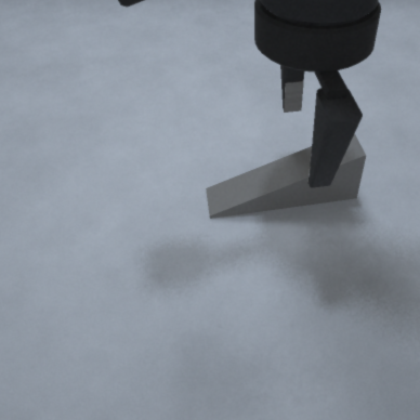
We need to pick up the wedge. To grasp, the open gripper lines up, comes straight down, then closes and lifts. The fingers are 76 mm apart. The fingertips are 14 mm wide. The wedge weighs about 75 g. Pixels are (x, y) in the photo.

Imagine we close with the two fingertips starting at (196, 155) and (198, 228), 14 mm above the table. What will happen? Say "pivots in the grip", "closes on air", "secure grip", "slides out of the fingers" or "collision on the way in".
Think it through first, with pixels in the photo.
Way in: clear.
Between the pads: nothing. They close 10 mm short of it.
Answer: closes on air
